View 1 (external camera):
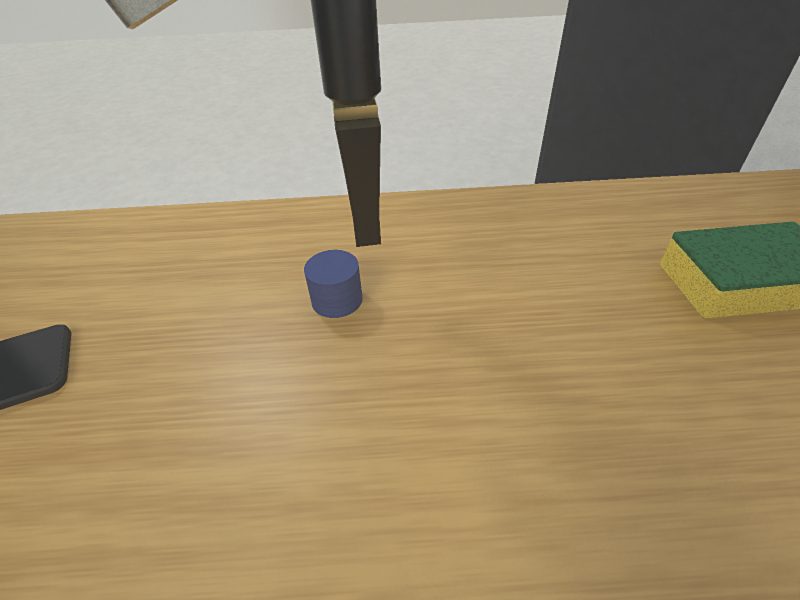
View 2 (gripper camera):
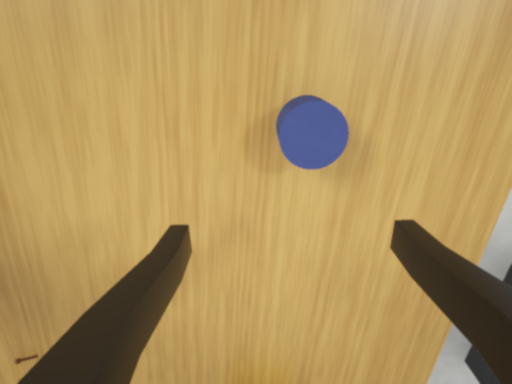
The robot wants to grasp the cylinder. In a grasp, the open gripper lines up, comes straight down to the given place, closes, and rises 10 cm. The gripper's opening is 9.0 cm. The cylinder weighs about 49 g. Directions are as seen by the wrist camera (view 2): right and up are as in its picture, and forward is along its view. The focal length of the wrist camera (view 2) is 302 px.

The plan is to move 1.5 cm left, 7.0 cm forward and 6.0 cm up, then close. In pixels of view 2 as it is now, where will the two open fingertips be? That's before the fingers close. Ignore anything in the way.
[190, 135] and [323, 131]

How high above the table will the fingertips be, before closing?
2.1 cm

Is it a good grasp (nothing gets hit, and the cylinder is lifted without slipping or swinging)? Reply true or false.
false

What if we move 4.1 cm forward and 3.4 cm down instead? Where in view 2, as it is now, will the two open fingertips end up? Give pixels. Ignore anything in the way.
[205, 285] and [360, 282]

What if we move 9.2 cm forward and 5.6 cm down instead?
[216, 293] and [336, 291]
